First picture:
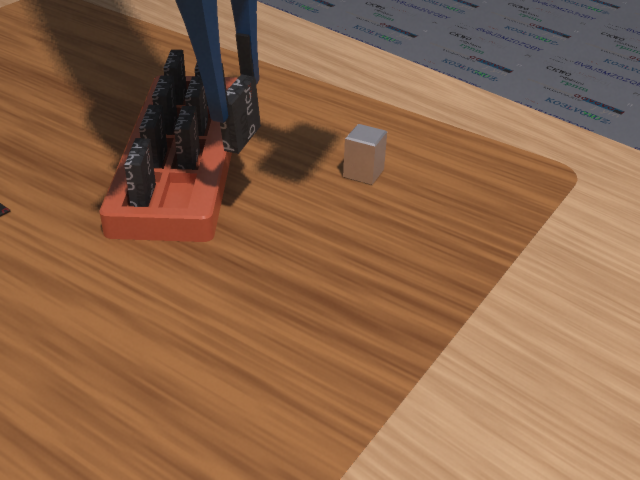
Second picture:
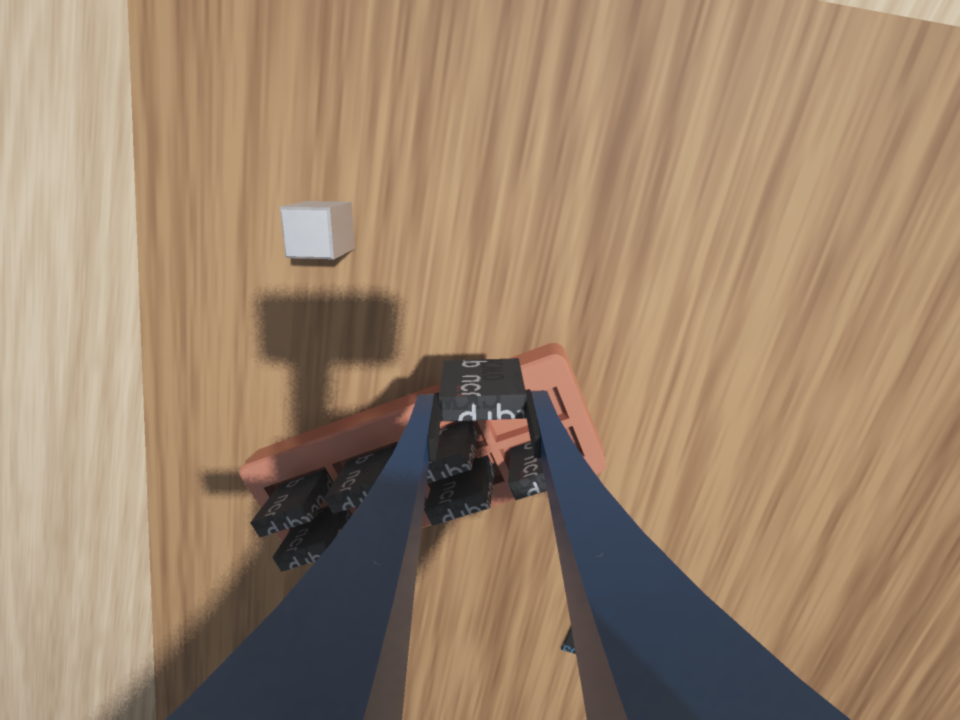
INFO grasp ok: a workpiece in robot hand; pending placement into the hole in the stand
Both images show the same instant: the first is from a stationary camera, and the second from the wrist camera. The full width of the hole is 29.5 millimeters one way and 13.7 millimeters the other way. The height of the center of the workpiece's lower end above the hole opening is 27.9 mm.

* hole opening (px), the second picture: (525, 415)
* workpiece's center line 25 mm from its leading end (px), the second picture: (482, 405)
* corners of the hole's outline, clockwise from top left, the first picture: (169, 172), (197, 173), (187, 208), (158, 207)
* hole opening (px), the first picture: (178, 190)
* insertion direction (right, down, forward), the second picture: [0.09, -0.34, 0.93]
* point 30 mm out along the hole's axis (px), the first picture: (172, 135)
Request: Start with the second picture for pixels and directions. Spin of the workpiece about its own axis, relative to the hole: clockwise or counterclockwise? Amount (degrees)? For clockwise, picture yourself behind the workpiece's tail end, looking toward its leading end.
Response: clockwise, 21°
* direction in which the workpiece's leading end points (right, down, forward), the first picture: [0.04, 0.73, 0.68]
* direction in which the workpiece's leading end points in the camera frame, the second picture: [-0.01, -0.37, 0.93]
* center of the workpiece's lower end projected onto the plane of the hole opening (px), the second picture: (488, 341)
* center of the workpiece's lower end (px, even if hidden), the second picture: (481, 369)
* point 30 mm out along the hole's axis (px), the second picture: (524, 455)
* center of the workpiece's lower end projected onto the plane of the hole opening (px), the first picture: (245, 190)
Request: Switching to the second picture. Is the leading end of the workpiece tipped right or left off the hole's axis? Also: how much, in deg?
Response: left, 6°
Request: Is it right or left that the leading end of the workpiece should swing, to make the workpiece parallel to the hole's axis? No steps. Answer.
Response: right
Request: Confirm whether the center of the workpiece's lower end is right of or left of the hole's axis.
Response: left
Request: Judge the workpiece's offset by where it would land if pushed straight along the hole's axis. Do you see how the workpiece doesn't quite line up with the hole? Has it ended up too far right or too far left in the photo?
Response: It's ended up too far left.
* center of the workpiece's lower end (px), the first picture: (243, 139)
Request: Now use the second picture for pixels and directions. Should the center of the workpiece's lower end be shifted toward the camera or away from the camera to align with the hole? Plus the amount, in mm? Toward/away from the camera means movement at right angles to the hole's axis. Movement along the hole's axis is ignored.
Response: away, 27 mm
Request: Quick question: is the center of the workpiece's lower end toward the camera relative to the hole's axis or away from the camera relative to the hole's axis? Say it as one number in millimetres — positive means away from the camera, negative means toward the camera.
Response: -27
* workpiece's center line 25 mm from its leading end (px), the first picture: (236, 92)
